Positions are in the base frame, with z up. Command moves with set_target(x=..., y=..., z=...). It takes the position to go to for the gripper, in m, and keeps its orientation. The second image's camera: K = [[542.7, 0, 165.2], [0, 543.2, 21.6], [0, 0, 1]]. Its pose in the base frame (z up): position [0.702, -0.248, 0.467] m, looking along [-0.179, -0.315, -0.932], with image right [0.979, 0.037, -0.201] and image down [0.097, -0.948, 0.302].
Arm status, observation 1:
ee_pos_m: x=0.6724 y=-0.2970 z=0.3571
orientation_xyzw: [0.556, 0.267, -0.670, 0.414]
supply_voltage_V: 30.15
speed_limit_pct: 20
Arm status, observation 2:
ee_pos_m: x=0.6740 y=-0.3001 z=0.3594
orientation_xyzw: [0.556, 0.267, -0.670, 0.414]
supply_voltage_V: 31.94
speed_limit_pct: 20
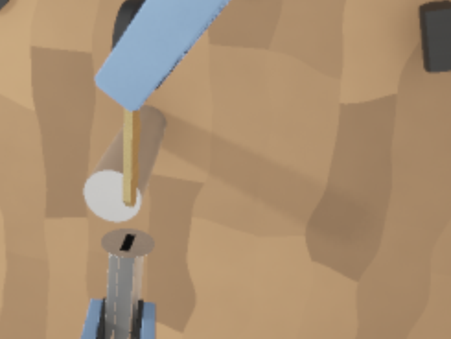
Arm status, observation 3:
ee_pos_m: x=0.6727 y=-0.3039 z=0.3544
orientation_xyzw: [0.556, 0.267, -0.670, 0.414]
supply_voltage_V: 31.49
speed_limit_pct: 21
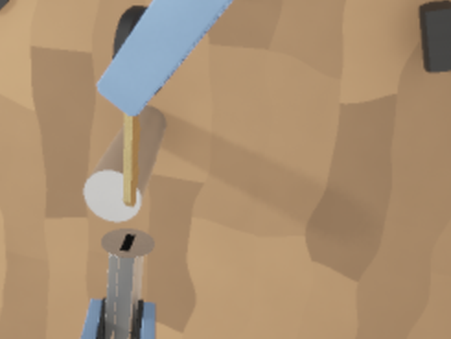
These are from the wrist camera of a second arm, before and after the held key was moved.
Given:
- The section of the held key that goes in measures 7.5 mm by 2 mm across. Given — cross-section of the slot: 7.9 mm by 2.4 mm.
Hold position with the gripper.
set_target(x=0.6727, y=-0.3039, z=0.3544)
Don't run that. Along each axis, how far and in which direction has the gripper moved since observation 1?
x=0.0003 y=-0.0069 z=-0.0027
